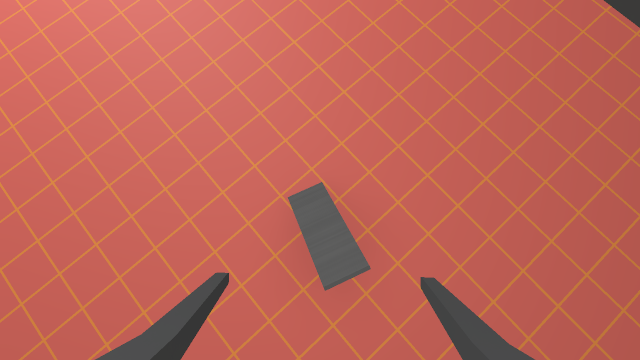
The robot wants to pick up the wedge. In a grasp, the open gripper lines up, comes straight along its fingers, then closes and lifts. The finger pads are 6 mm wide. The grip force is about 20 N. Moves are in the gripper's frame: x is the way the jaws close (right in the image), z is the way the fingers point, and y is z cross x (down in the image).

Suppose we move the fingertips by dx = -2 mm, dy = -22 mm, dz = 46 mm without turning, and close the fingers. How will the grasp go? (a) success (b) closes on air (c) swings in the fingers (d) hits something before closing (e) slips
e

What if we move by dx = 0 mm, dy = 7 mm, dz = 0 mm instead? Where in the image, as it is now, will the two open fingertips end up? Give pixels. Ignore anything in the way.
[229, 291] and [419, 295]

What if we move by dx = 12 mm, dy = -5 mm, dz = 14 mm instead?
[260, 257] and [437, 261]
